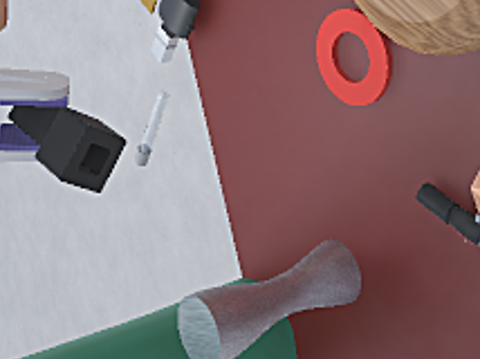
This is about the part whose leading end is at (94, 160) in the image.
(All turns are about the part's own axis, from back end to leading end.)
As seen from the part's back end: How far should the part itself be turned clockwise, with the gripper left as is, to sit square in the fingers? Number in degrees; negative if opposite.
30
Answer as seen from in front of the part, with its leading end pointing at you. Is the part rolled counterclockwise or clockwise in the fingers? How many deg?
clockwise, 30 deg
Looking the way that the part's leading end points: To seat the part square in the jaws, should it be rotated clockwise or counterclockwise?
clockwise
